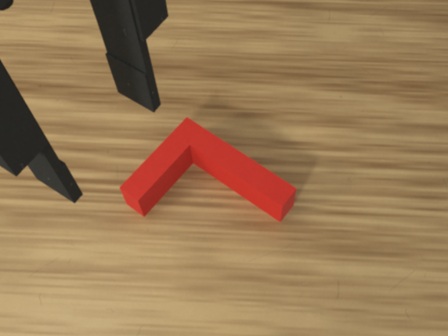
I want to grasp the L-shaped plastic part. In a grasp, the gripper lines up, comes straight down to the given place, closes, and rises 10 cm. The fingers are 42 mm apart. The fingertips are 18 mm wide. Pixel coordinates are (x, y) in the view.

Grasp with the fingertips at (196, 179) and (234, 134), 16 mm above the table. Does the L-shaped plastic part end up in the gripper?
Yes
